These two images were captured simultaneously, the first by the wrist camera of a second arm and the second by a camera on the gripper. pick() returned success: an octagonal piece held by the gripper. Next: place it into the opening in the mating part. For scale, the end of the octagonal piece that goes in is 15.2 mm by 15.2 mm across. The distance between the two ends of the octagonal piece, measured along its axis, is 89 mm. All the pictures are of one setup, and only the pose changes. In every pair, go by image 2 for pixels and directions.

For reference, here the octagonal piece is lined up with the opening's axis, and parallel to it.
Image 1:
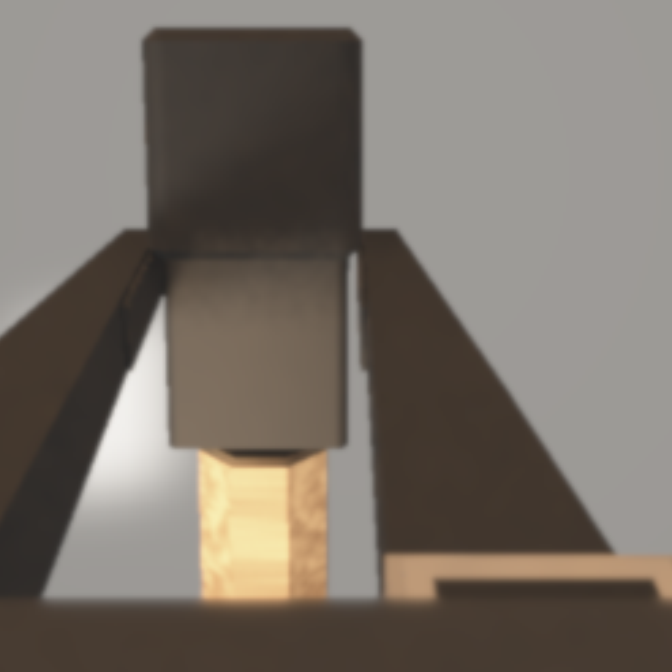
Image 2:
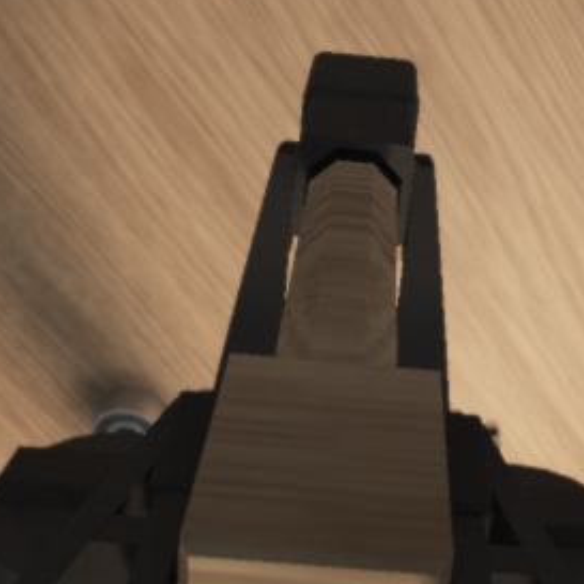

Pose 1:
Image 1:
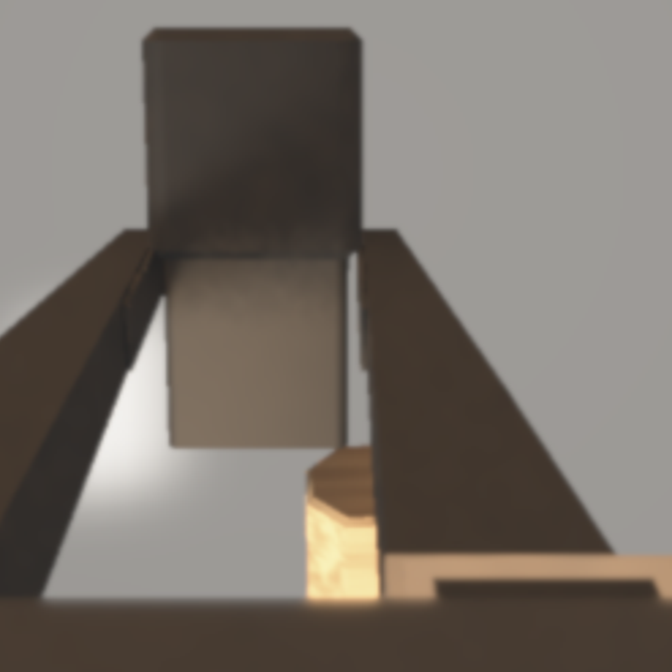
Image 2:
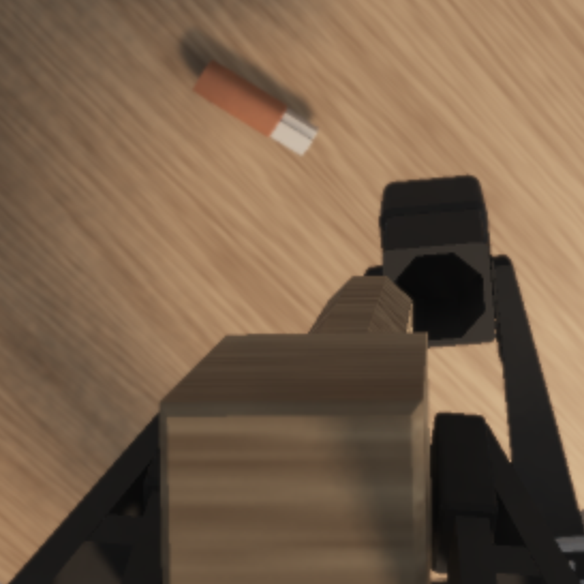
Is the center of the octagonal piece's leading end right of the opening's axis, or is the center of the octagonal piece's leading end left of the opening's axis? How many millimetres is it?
Left, 12.6 mm

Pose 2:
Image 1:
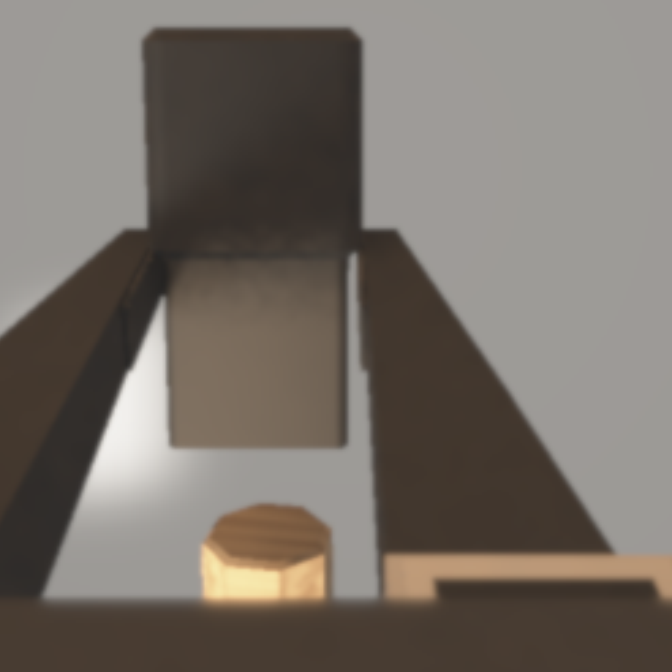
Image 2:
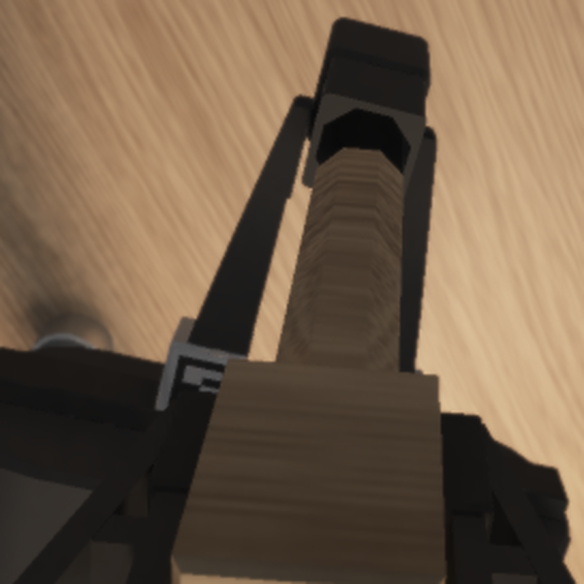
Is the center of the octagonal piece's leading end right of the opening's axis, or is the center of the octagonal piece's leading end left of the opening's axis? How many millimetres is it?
Left, 0.1 mm

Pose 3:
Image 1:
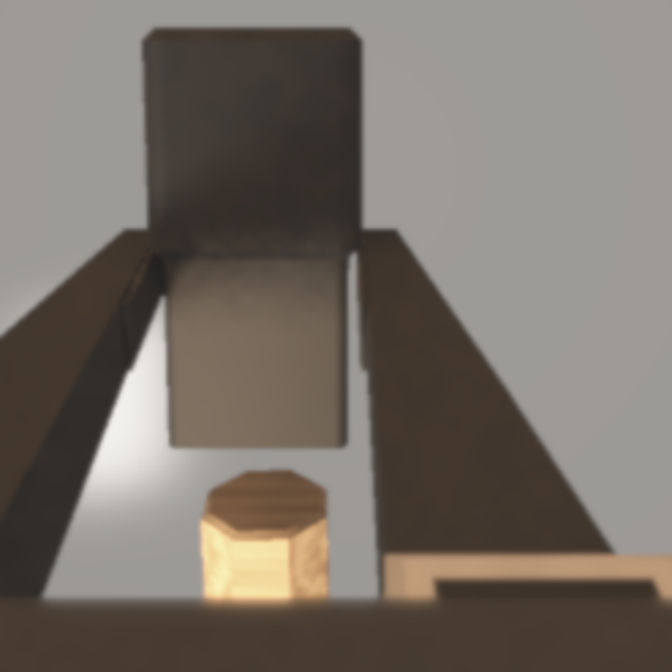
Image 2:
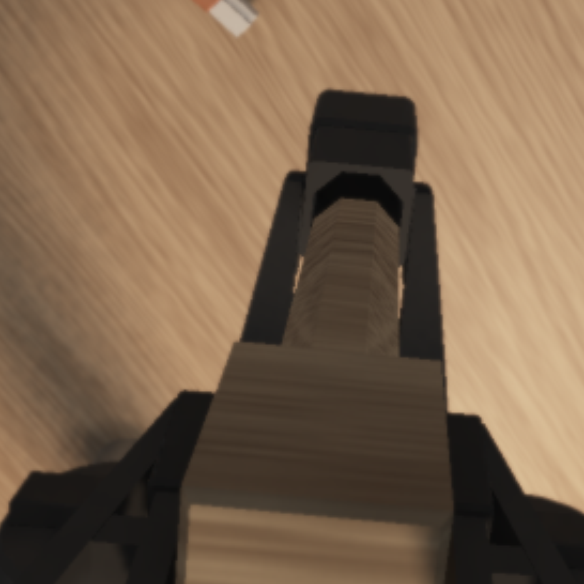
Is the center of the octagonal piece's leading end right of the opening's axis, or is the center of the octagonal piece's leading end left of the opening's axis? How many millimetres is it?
0.0 mm
